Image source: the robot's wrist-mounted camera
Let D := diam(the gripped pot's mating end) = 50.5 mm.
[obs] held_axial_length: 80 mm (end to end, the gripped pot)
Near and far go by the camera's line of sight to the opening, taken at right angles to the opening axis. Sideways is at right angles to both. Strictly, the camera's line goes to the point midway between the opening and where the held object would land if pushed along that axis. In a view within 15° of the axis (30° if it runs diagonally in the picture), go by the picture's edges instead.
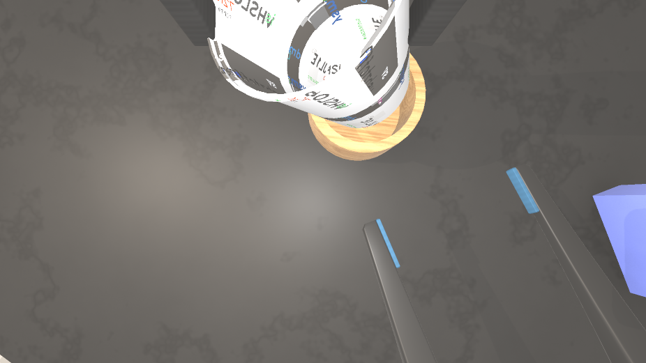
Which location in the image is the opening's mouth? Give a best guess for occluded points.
[366, 93]
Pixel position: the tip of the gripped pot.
[362, 83]
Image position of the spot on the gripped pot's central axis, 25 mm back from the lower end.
[348, 63]
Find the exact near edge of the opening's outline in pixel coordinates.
[345, 137]
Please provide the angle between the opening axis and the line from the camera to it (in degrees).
23
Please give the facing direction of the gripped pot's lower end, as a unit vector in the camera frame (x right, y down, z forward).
[0.44, 0.01, 0.90]
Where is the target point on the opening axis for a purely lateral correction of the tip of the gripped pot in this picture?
[370, 85]
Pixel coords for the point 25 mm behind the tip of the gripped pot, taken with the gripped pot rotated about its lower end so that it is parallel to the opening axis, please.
[372, 61]
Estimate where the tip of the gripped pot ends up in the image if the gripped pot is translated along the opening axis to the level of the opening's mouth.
[359, 91]
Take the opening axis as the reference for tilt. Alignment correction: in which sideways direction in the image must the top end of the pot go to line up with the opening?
Right
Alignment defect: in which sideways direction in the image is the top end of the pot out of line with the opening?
Left
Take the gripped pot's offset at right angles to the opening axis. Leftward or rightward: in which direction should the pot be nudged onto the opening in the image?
Rightward
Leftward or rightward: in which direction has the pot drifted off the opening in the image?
Leftward
